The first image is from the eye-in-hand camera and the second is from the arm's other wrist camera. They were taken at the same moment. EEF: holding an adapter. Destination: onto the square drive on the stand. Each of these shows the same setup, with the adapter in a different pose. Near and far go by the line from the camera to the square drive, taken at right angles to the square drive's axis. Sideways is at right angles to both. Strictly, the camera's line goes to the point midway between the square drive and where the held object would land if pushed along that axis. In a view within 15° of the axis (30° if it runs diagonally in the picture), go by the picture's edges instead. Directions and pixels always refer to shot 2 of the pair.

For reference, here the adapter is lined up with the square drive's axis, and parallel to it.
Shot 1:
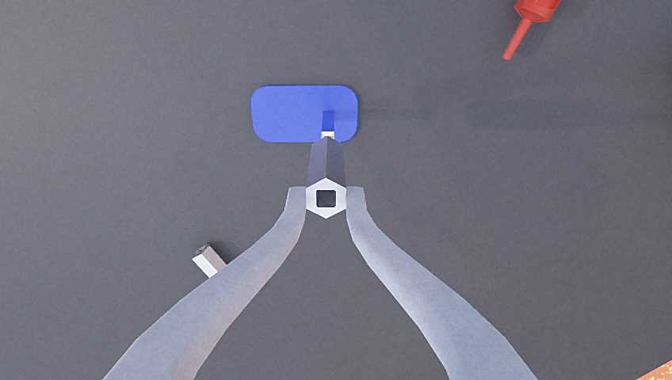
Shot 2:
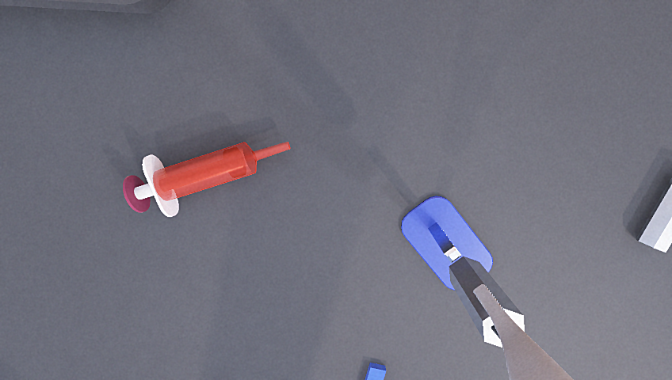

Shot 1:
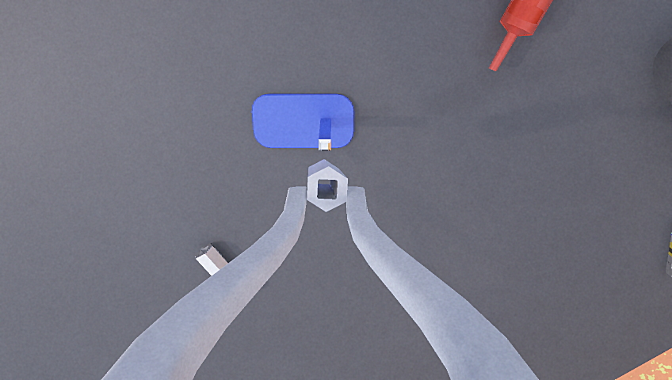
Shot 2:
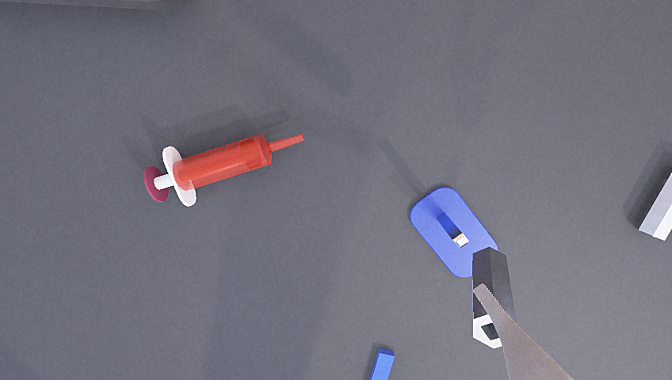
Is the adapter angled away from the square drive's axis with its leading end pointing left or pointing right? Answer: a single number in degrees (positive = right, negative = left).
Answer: 17
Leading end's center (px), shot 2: (488, 261)

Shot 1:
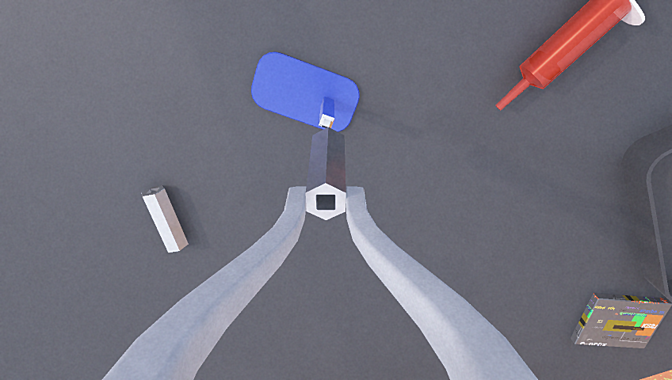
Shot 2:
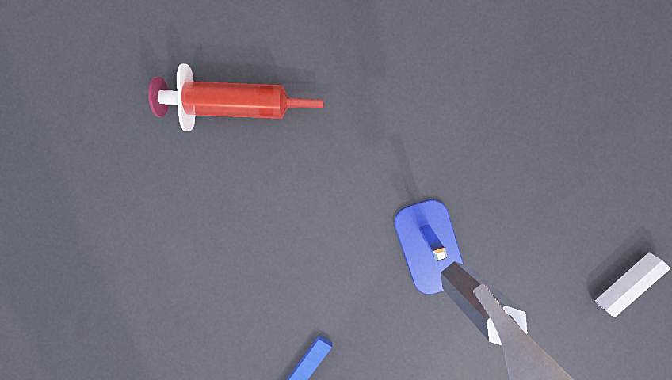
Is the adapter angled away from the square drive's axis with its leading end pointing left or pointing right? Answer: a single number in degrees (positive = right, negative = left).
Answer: -8
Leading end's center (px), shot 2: (455, 277)

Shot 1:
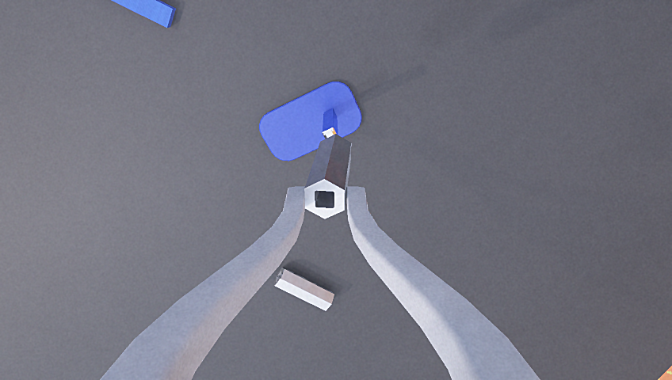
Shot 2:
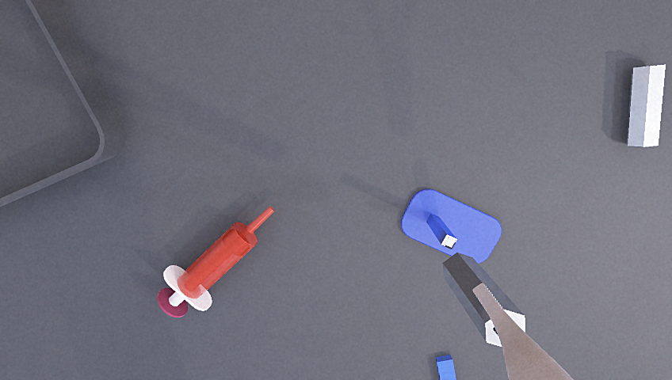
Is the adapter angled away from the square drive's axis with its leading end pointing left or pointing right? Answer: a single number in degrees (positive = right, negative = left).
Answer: -5
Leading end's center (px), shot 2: (458, 267)

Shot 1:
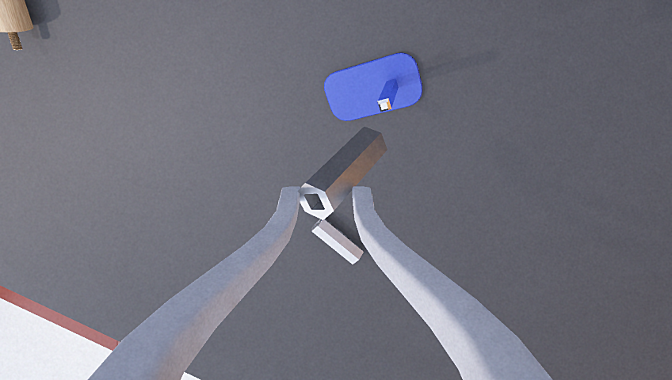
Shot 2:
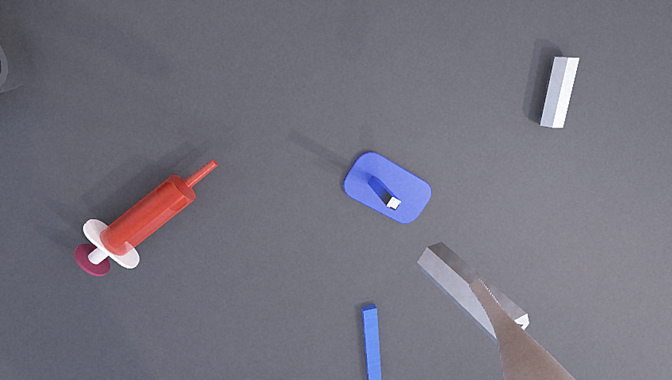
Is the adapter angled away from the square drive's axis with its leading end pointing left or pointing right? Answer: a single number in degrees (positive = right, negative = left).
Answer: -6
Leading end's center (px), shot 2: (431, 256)

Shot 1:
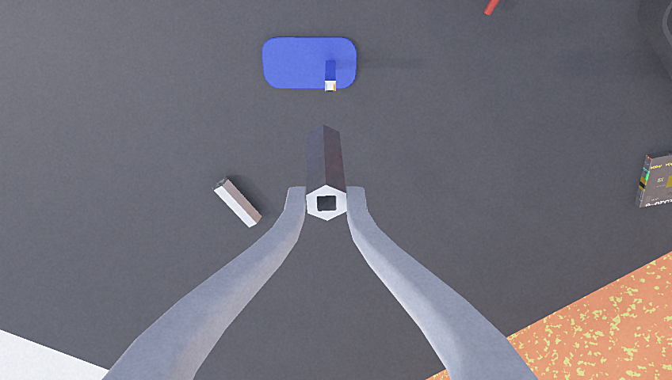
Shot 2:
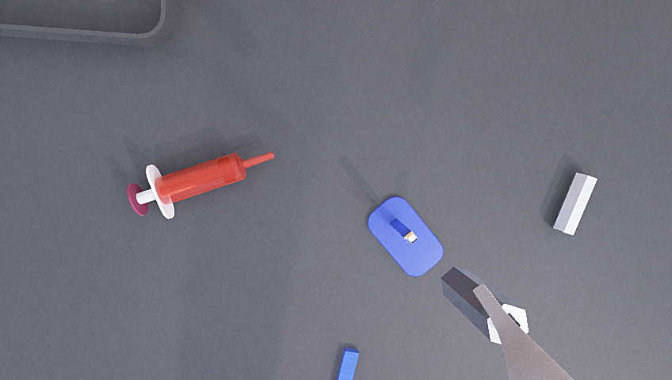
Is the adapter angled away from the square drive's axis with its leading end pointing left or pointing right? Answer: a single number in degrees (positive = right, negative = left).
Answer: 0
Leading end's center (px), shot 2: (456, 282)
